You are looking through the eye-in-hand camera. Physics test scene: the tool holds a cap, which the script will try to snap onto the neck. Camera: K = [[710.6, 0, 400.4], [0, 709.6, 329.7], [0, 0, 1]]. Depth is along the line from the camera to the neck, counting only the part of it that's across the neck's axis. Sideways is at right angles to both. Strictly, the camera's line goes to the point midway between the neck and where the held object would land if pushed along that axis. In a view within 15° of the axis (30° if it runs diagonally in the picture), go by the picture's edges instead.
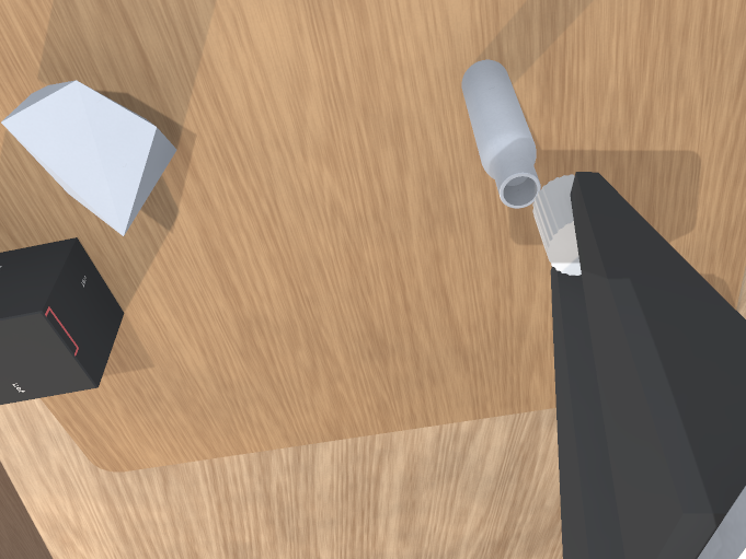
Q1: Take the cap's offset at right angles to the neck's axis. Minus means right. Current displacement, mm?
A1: -10.7 mm
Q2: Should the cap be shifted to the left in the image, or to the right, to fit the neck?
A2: It should be shifted to the left.
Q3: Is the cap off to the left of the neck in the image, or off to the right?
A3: It's off to the right.
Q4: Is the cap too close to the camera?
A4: Yes.
